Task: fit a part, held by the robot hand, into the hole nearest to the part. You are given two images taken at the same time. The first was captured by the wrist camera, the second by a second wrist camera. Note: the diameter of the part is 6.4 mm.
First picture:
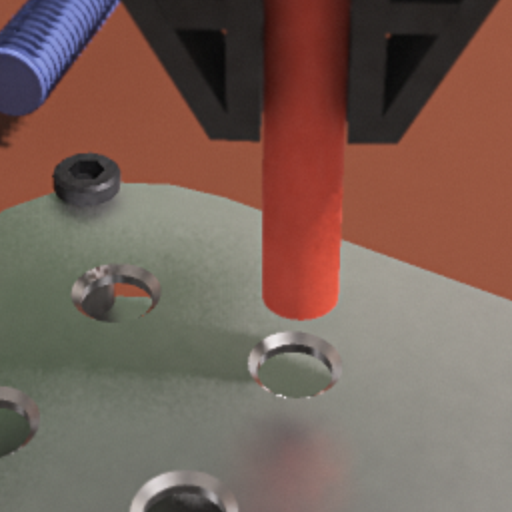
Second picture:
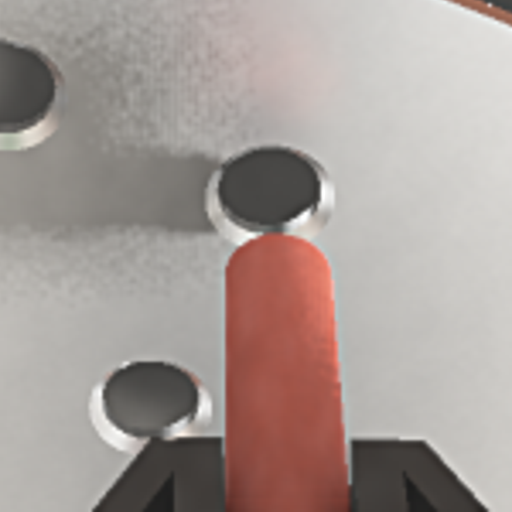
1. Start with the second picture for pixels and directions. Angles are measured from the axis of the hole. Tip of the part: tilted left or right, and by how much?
Right by 2°
